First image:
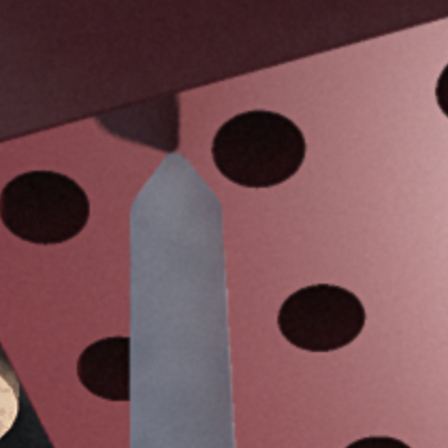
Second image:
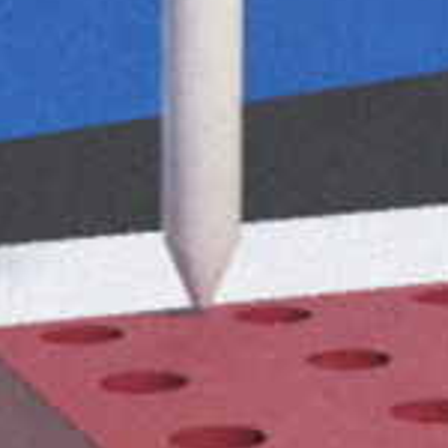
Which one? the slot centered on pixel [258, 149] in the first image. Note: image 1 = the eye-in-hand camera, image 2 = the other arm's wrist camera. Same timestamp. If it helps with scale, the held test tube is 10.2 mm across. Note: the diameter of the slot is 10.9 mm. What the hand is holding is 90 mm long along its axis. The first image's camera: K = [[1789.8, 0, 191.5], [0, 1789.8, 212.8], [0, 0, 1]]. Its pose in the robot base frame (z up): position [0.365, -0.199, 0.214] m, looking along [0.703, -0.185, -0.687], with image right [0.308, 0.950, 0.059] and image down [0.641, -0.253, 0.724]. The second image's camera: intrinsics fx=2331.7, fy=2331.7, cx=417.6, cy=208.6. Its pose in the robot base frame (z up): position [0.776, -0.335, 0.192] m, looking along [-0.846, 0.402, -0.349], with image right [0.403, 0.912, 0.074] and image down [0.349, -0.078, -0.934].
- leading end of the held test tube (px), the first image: (175, 160)
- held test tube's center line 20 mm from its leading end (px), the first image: (178, 281)
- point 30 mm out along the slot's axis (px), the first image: (267, 315)
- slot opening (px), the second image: (273, 315)
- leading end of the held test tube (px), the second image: (200, 305)
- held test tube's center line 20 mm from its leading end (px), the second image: (201, 160)
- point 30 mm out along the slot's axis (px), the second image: (269, 93)
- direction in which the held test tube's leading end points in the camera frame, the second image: [-0.03, 0.96, 0.27]
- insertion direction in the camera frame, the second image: [0.00, 0.98, 0.18]
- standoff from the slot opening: 1.7 mm
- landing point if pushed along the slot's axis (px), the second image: (201, 318)
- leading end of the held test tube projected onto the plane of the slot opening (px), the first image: (175, 152)

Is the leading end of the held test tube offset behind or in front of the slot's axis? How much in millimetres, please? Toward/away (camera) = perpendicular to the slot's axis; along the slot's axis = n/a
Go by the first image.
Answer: 0.1 mm behind

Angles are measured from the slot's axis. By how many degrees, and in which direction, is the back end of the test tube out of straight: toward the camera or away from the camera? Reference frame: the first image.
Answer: 5°, away from the camera

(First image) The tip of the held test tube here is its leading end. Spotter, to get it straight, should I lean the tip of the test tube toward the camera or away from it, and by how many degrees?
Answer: Away from the camera, 5°
